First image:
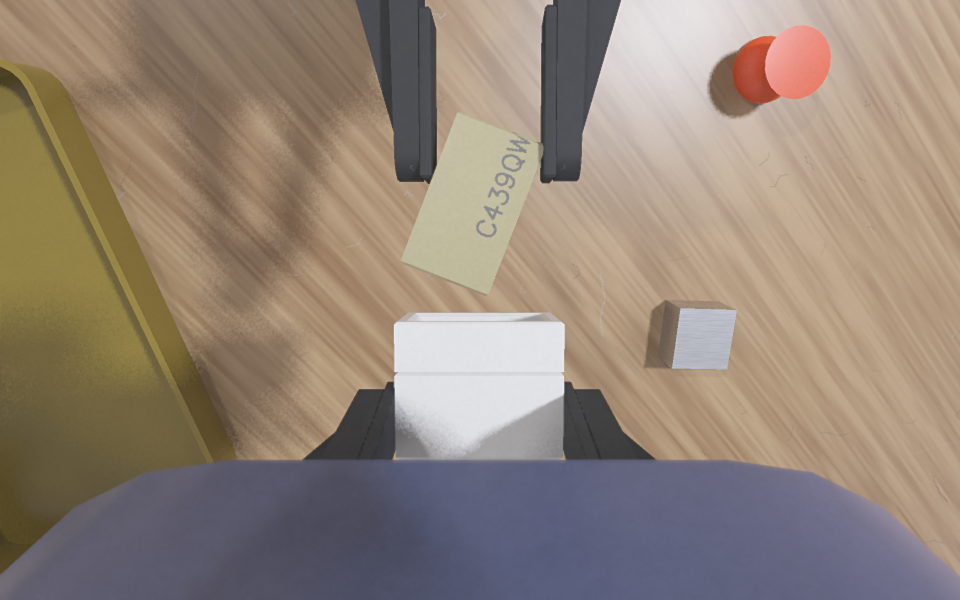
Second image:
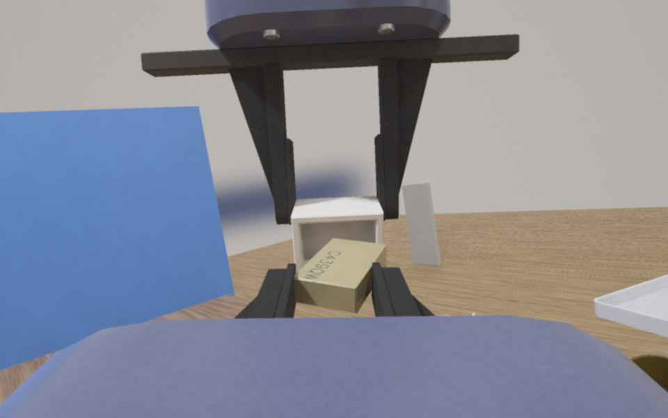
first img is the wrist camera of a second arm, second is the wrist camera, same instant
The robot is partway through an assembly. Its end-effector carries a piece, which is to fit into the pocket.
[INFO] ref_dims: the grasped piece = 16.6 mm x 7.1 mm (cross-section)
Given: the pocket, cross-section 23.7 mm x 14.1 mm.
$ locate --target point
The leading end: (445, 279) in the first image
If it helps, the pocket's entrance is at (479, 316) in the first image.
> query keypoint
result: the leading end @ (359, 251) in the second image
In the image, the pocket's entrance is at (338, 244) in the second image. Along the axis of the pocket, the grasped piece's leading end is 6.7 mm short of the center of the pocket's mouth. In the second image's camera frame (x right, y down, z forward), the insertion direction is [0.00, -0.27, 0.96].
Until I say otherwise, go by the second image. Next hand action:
Swing the piece's back end 21° to the right, pivoting on its leading end. Move the piece 6.2 mm to the left. Then slide it straight in.
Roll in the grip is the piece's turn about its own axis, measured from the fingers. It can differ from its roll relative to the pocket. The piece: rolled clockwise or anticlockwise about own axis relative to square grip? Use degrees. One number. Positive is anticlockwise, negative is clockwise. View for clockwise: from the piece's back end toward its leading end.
0
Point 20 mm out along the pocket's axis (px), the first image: (479, 206)
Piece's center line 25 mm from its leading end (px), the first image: (494, 151)
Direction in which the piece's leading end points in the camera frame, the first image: [-0.36, 0.93, 0.05]
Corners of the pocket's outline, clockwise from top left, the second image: (299, 224), (375, 221), (376, 263), (302, 266)
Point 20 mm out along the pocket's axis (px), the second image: (339, 269)
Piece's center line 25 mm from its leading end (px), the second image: (329, 288)
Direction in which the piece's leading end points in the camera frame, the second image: [0.36, -0.29, 0.89]
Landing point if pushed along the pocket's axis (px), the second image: (358, 244)
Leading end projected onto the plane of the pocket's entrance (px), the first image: (445, 316)
